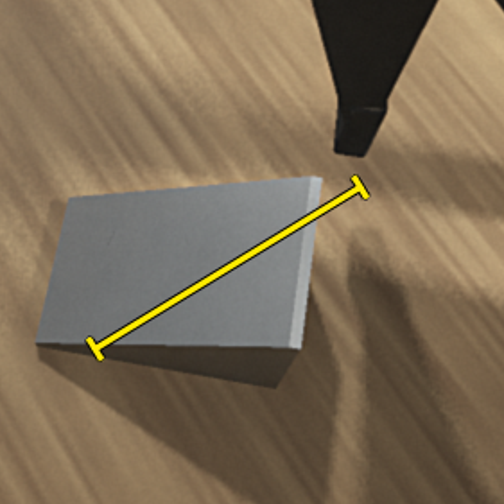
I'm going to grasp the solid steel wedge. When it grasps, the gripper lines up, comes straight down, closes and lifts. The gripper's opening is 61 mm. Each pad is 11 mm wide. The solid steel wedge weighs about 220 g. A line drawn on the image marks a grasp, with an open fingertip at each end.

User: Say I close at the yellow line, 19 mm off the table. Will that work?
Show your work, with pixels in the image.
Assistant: Open fingertips: (95, 348) and (360, 187)
Way in: clear.
The fingers overlap it by 12 mm from their tips.
They meet a corner or a slope.
That's too steep for friction to hold.
Answer: No
